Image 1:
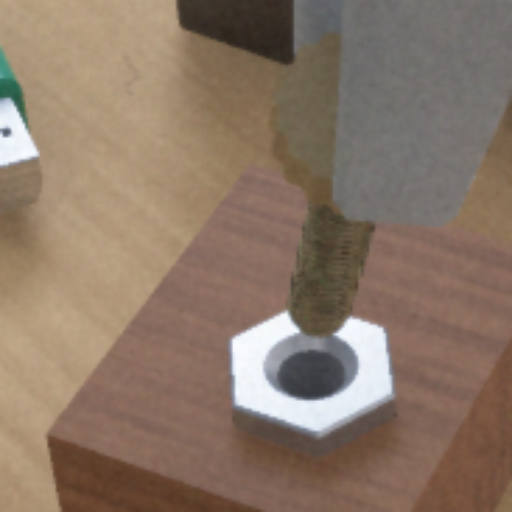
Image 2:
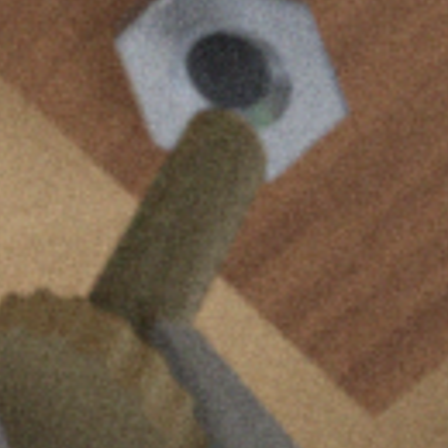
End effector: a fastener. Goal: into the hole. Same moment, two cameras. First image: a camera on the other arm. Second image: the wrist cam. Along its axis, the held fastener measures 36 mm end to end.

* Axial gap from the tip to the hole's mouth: 8.4 mm
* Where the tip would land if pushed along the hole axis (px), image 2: [214, 84]
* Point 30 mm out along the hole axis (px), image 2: [292, 332]
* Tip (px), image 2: [228, 143]
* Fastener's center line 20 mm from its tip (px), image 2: [146, 297]
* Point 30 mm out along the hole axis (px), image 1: [300, 118]
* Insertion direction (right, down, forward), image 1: [0.00, 0.68, 0.73]
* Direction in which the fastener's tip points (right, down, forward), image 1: [-0.15, 0.39, 0.91]
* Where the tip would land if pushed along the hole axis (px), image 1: [320, 372]
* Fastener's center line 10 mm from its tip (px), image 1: [330, 260]
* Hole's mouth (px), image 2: [230, 79]
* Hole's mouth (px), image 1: [311, 365]
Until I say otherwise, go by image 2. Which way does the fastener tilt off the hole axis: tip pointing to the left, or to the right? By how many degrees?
21.2° right
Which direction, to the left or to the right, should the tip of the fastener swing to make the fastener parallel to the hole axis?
Left
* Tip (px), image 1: [318, 309]
